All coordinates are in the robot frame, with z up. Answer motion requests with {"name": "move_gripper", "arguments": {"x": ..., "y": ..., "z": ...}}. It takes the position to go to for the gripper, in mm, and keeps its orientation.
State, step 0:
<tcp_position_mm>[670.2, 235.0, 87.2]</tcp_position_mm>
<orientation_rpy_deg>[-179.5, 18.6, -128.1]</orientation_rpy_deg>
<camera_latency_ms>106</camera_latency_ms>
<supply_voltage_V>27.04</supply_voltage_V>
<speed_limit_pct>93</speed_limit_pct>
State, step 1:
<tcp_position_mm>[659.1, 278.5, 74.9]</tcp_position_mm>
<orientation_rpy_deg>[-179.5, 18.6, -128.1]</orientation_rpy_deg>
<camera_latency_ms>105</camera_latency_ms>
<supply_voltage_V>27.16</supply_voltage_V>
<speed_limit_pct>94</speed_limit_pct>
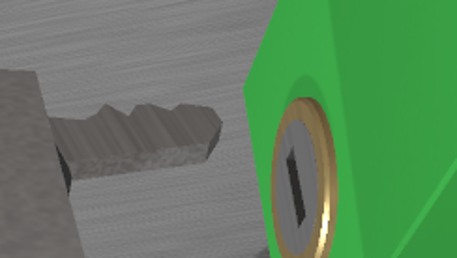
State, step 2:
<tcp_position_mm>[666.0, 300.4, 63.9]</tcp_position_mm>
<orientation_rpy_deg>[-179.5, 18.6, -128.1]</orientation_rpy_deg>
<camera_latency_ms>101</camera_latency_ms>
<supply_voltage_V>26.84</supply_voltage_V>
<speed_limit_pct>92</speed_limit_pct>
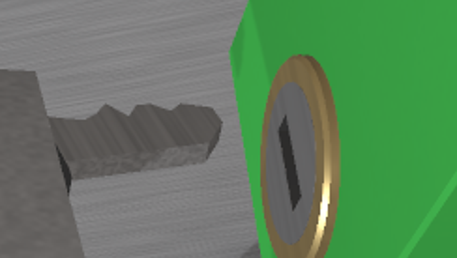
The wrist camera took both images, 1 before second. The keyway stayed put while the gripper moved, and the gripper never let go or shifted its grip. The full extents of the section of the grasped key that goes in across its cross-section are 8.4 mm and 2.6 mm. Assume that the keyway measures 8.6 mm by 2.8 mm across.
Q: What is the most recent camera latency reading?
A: 101 ms
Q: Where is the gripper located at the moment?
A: [666.0, 300.4, 63.9]
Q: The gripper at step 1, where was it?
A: [659.1, 278.5, 74.9]
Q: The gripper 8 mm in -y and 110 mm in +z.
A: {"name": "move_gripper", "arguments": {"x": 666.0, "y": 292.4, "z": 173.9}}
